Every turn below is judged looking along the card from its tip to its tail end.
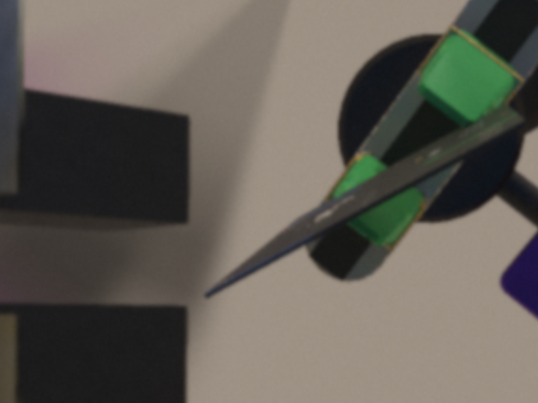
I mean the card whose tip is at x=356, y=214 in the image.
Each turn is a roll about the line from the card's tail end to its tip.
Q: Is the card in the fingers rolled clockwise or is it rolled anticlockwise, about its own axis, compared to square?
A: Clockwise
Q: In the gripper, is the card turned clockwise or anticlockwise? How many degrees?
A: Clockwise, 24 deg
